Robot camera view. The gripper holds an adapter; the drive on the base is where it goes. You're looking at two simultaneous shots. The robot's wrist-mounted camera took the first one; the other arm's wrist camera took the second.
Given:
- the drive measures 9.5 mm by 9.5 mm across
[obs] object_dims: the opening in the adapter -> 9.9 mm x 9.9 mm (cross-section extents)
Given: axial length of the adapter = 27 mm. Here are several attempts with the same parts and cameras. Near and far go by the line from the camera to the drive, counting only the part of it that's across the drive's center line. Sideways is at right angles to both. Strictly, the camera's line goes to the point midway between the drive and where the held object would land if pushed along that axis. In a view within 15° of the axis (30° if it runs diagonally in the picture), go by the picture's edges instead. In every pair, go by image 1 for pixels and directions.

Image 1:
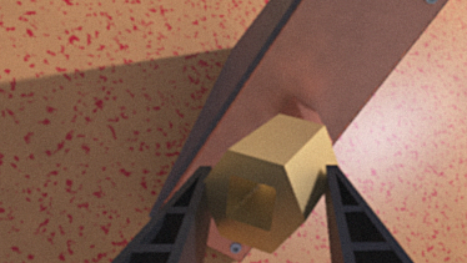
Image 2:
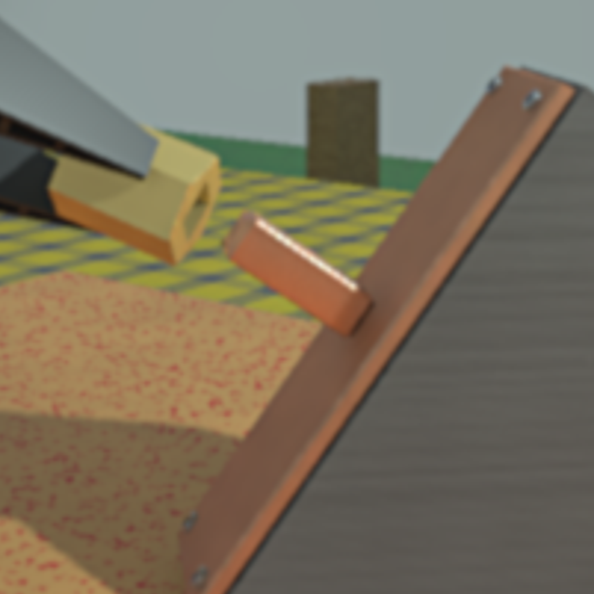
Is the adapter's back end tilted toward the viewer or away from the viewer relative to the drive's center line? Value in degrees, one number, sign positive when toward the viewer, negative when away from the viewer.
+12
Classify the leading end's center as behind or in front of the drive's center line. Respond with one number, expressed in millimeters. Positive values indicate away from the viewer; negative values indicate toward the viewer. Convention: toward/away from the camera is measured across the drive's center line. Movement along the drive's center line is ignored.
-3
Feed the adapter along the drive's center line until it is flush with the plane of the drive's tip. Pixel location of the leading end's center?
(292, 145)
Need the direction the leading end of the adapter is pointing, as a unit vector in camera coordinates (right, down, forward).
[0.36, -0.34, 0.87]
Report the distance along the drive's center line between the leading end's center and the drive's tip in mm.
7 mm

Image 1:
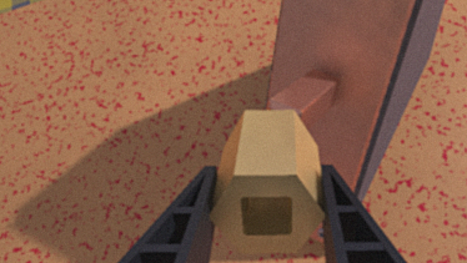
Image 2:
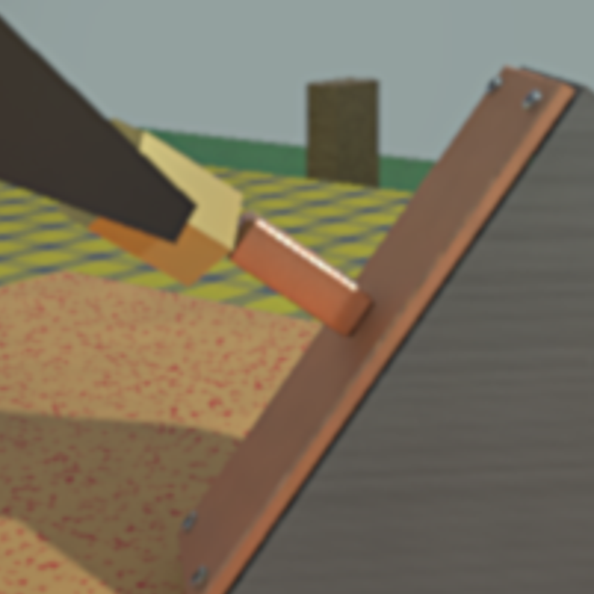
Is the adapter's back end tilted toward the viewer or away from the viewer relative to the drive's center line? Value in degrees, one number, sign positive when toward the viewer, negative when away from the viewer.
+16
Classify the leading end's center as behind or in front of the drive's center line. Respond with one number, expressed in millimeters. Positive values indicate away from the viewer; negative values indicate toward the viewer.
+3
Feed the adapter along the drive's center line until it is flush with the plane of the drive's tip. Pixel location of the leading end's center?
(280, 137)
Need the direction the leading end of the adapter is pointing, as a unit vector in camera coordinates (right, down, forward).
[0.00, -0.54, 0.84]
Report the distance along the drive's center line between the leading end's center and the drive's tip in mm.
5 mm

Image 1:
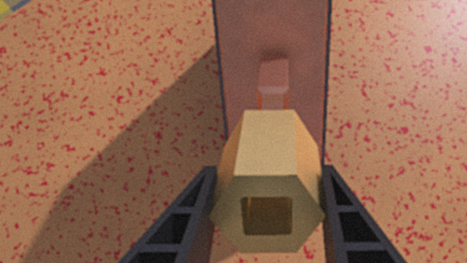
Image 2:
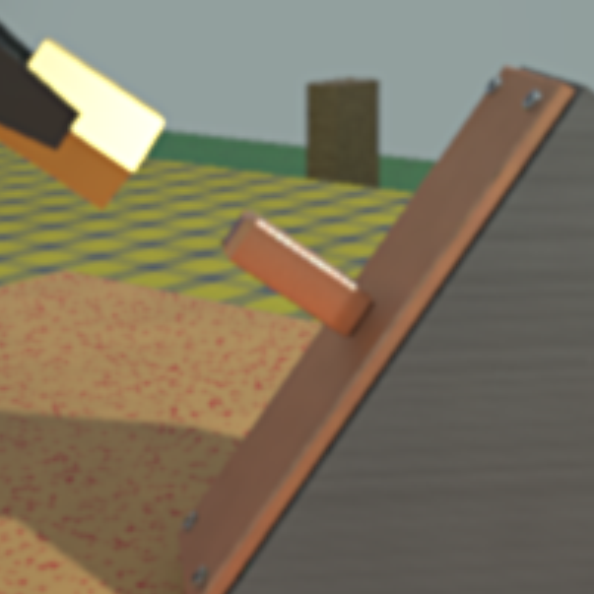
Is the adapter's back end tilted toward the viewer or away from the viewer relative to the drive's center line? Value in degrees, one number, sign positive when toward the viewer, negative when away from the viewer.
0
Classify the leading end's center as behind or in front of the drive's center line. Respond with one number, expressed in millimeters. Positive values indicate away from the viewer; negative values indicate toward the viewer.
0
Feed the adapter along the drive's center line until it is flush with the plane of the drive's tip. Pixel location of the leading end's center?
(272, 103)
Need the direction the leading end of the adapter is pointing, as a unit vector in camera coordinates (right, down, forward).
[0.00, -0.54, 0.84]
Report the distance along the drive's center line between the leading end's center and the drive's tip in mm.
24 mm

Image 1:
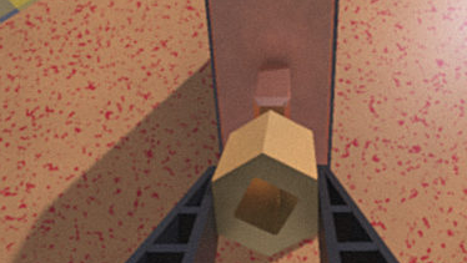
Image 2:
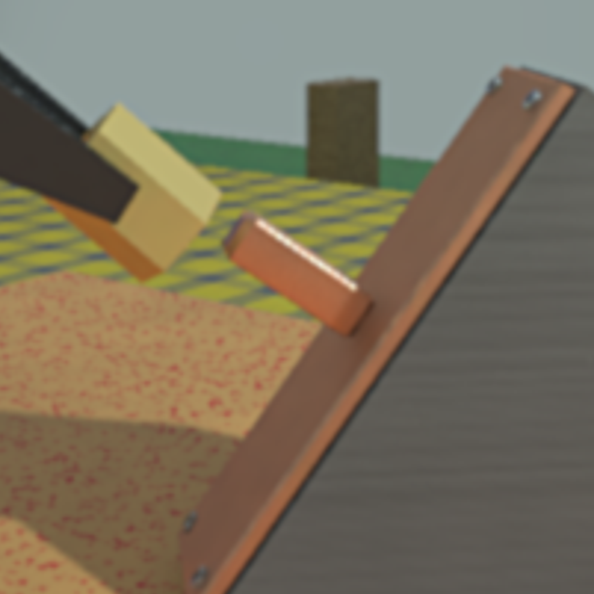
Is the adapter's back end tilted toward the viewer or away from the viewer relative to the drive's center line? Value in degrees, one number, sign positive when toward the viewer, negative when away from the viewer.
+7
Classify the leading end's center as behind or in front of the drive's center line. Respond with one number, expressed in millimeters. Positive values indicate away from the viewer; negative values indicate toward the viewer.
+7
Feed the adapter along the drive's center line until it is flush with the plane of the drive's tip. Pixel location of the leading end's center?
(273, 140)
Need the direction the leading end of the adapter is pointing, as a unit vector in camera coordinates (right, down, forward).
[0.02, -0.40, 0.92]
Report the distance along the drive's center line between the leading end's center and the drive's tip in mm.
7 mm

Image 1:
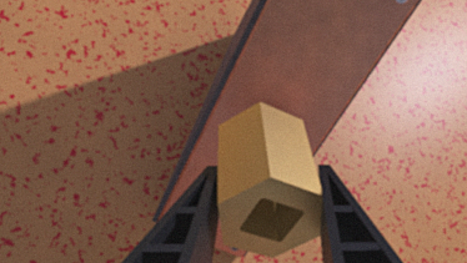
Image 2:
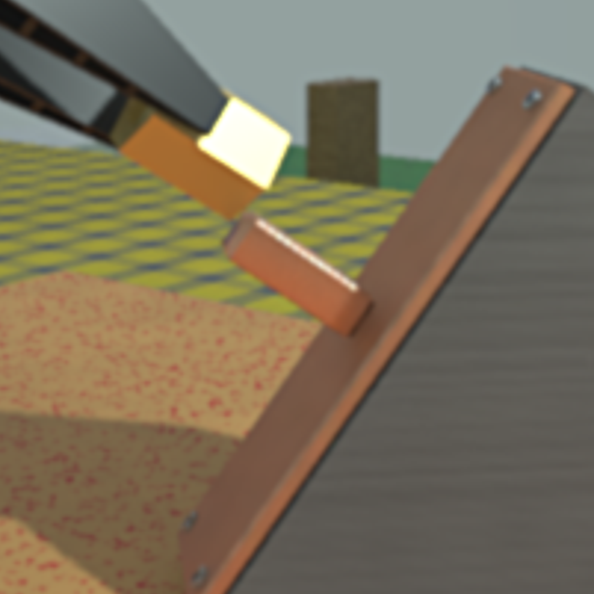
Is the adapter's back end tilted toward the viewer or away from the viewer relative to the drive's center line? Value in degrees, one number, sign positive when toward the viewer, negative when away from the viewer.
-4
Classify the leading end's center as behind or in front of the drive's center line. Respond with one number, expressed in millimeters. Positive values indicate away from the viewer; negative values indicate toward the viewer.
-13
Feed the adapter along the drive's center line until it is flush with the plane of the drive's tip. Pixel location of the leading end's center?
(262, 137)
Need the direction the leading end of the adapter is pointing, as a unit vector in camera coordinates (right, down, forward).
[-0.12, -0.62, 0.78]
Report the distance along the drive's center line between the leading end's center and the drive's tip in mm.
2 mm

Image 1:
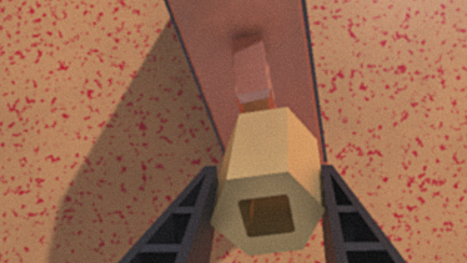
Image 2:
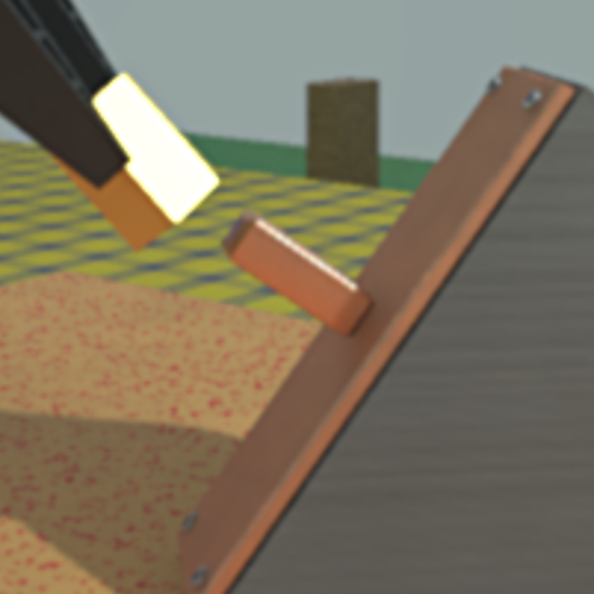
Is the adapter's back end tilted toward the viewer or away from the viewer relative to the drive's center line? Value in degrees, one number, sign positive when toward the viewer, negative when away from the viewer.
+13
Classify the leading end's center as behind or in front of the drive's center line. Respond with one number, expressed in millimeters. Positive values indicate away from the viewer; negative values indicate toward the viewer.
+3
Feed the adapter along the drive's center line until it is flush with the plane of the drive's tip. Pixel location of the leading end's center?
(266, 117)
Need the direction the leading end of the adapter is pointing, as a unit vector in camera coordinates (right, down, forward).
[0.00, -0.54, 0.84]
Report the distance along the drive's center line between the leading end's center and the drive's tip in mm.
11 mm
